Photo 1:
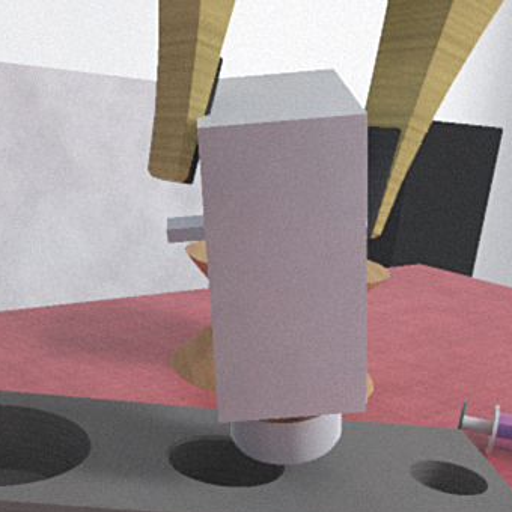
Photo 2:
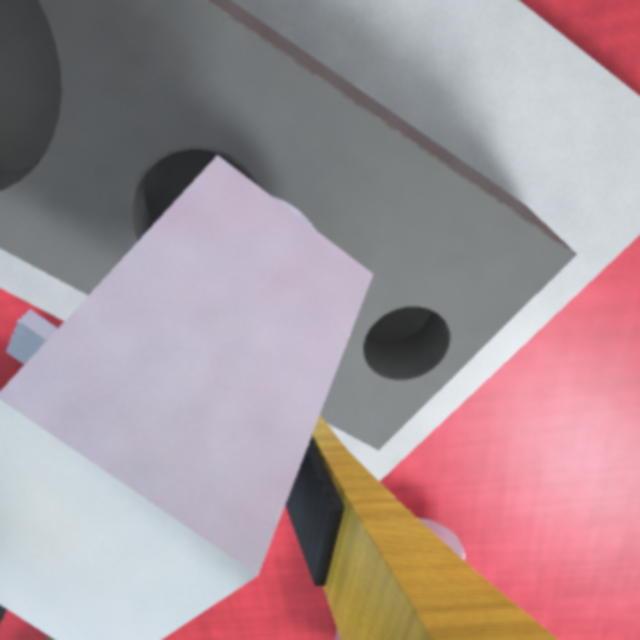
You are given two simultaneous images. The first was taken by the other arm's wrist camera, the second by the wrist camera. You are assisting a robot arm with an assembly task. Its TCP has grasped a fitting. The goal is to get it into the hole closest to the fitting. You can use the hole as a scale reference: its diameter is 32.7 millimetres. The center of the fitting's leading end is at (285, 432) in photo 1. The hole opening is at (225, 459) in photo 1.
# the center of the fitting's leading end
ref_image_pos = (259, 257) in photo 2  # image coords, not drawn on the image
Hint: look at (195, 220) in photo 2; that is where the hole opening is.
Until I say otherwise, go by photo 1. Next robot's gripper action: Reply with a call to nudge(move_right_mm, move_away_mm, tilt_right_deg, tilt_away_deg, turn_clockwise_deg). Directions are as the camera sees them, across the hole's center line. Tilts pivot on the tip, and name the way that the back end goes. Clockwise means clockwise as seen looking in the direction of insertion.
nudge(-16.3, -5.6, 9, 14, 0)

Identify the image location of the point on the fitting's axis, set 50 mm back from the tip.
(279, 275)

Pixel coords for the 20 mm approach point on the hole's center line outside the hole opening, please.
(233, 394)

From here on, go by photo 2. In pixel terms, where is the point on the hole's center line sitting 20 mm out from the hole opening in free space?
(188, 250)

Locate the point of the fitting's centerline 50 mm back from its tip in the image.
(184, 376)

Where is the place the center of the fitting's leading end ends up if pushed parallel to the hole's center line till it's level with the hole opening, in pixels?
(259, 244)

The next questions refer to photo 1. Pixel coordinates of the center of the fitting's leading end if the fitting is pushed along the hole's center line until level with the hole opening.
(281, 459)
